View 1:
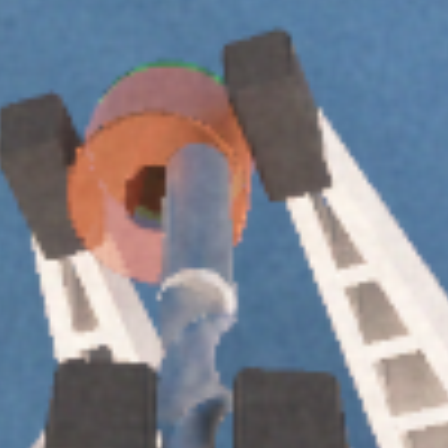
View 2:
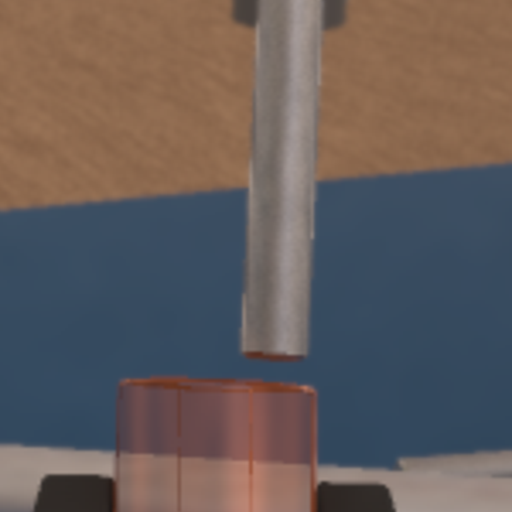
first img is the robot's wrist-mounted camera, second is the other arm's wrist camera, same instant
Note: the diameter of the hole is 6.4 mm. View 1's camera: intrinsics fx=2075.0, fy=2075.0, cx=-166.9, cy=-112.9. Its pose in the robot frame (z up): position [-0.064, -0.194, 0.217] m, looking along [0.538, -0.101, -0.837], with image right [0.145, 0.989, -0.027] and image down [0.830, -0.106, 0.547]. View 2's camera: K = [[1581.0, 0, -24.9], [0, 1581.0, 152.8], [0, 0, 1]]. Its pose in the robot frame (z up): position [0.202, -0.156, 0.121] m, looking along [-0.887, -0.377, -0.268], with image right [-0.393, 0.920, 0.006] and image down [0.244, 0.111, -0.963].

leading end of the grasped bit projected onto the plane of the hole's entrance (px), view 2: [273, 389]
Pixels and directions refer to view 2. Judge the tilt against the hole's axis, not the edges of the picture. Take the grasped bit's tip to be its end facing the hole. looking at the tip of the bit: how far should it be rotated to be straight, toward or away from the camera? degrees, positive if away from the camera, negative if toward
-4°
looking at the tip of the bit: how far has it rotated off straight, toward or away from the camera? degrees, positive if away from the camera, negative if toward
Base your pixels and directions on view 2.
+4°
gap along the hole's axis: 2.6 mm
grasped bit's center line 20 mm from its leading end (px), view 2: [284, 141]
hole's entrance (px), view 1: [155, 198]
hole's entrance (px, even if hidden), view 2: [216, 385]
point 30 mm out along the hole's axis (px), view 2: [222, 59]
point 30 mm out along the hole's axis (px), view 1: [128, 300]
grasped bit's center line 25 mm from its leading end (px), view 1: [197, 266]
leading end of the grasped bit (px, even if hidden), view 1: [198, 171]
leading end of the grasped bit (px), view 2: [273, 360]
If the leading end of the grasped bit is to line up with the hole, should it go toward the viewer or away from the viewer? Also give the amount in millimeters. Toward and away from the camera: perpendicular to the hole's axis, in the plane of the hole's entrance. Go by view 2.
2.3 mm toward
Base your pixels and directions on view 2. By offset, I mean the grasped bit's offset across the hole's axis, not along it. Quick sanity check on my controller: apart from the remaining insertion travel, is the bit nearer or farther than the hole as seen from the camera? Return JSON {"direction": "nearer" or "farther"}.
{"direction": "farther"}
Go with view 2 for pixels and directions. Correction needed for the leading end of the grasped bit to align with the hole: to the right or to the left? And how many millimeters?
5.0 mm left
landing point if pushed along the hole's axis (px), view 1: [199, 164]
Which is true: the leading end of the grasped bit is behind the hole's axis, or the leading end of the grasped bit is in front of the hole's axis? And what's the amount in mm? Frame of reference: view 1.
4.4 mm in front
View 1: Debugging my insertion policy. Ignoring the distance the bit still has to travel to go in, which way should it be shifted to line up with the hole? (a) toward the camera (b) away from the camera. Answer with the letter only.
b
